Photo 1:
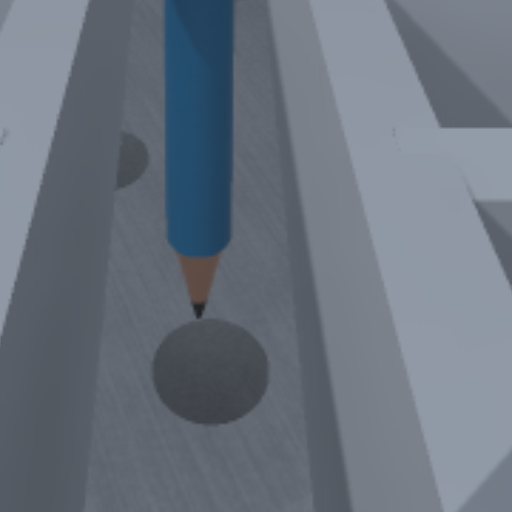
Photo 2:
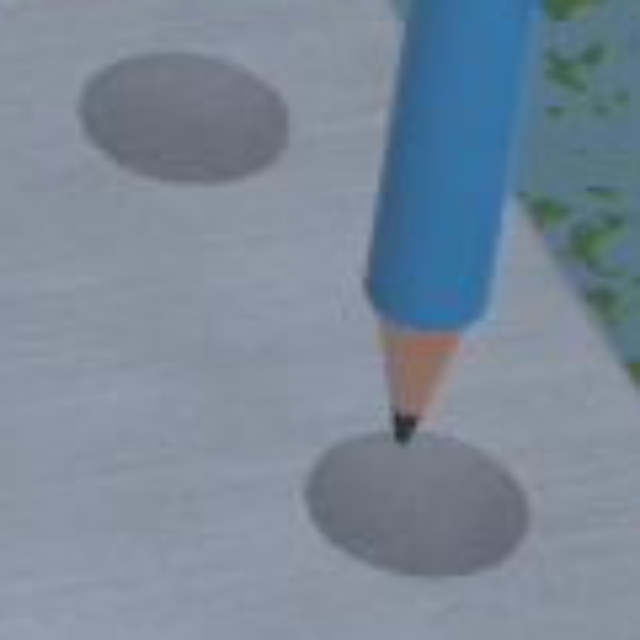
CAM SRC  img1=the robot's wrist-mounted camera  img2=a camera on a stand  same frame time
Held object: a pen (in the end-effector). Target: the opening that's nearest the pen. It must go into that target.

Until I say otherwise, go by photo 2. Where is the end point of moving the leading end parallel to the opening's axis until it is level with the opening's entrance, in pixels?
[390, 514]

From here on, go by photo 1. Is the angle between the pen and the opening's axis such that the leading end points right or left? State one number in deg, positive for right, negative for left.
0

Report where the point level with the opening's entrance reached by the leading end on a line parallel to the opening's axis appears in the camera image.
[198, 356]

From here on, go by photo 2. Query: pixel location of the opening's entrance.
[417, 503]

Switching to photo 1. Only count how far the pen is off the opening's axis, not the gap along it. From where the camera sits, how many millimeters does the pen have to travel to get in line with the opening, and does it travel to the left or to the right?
1 mm, to the right

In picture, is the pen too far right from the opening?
No

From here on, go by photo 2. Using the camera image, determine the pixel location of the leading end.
[401, 440]

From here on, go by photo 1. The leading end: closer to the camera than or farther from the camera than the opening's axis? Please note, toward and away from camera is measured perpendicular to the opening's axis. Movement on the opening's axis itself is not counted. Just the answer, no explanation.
Farther

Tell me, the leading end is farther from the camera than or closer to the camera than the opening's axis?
Farther

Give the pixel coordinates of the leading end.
[198, 315]

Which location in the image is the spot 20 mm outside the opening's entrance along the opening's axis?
[211, 221]

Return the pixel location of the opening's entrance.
[210, 368]

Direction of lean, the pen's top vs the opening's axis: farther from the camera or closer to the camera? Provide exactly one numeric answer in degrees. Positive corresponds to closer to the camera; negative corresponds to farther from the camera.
0

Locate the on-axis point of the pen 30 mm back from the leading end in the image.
[198, 85]

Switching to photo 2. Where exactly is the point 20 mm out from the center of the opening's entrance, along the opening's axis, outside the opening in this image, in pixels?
[458, 243]
